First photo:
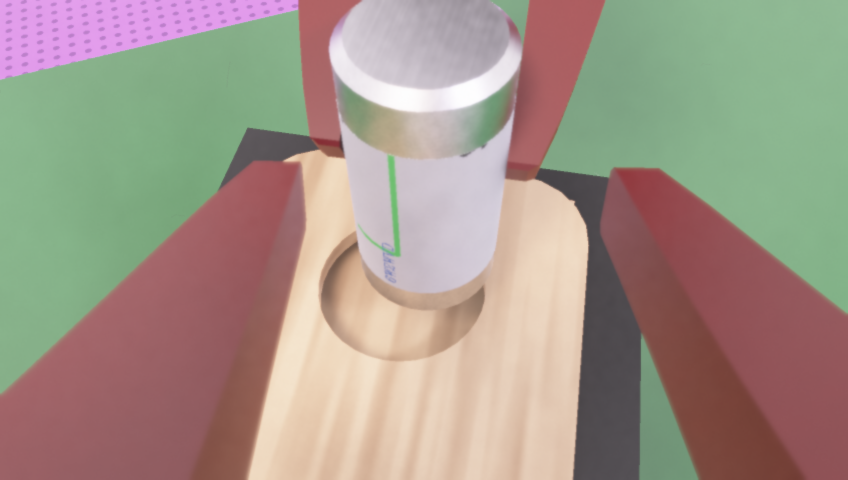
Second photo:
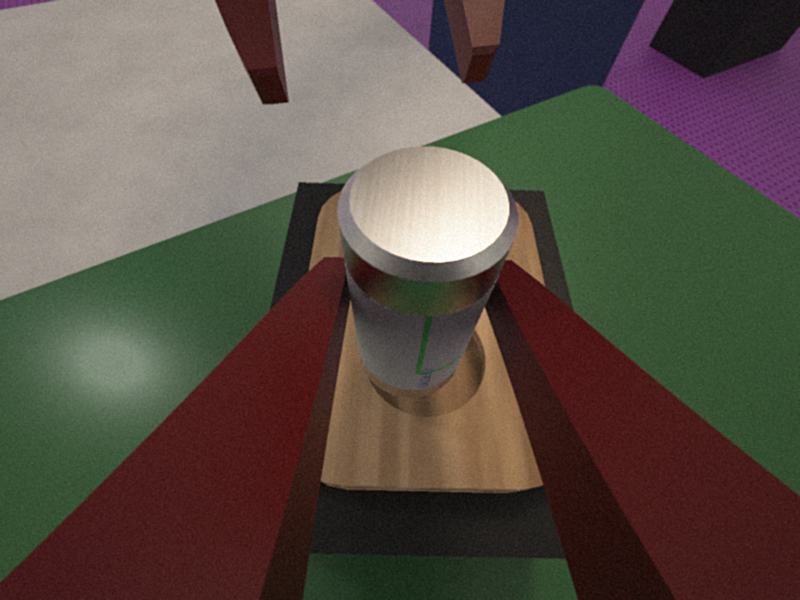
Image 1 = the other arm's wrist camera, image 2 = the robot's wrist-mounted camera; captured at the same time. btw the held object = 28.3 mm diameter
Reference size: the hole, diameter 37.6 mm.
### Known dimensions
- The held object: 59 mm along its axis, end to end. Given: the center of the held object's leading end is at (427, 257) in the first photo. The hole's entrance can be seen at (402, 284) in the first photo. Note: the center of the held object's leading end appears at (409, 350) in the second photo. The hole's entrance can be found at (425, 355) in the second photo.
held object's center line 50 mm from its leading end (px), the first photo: (425, 78)
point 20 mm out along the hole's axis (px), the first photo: (398, 232)
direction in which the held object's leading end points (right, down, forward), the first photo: [0.01, 0.58, 0.82]
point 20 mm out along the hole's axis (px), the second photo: (431, 325)
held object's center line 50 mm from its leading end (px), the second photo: (424, 235)
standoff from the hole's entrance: 8.8 mm
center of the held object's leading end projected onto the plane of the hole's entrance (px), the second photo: (408, 362)
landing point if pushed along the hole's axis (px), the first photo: (427, 278)
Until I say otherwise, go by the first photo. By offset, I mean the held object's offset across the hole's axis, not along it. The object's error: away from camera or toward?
Away from the camera.
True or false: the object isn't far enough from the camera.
False
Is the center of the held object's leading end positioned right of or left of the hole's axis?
right
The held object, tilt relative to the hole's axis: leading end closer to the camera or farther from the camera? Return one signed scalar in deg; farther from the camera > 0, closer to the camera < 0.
0
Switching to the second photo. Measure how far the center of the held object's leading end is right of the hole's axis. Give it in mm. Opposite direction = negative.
-4.8
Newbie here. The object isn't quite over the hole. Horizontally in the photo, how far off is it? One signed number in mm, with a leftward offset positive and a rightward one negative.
+4.8 mm
